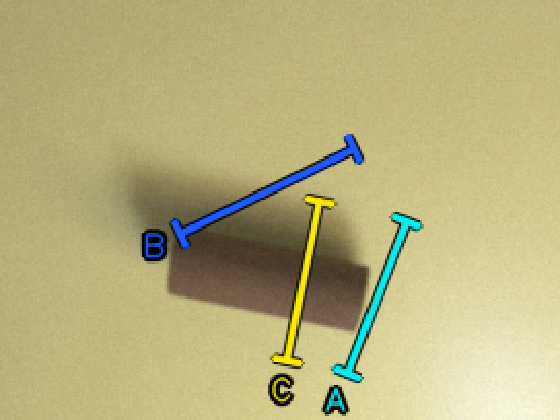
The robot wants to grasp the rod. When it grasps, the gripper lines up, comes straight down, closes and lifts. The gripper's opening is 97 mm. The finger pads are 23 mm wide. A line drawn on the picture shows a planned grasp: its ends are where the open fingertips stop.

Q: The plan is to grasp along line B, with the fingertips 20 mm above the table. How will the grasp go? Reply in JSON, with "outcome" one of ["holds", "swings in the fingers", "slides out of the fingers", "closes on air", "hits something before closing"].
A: {"outcome": "hits something before closing"}
